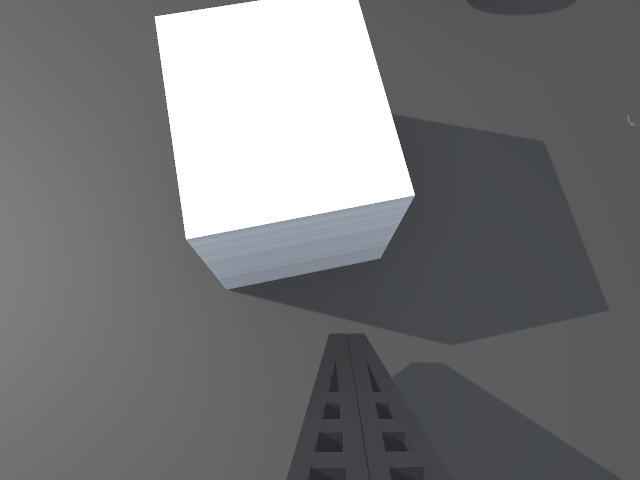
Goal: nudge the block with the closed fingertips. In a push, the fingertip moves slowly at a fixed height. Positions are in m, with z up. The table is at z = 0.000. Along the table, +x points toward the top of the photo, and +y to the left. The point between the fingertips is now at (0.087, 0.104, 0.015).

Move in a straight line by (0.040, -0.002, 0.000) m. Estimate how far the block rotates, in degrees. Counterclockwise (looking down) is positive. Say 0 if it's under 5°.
17

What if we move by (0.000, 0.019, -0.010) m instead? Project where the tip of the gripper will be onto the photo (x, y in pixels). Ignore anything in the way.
(276, 356)
